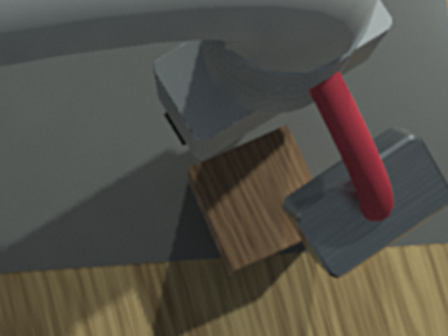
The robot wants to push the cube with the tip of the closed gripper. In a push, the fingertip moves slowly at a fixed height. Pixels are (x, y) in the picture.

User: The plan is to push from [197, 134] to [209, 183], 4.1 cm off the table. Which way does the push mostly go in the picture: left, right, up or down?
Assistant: down

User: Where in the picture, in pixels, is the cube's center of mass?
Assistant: [257, 201]

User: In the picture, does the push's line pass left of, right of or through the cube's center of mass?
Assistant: Left of it

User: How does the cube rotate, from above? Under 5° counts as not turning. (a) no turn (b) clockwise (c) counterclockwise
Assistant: c
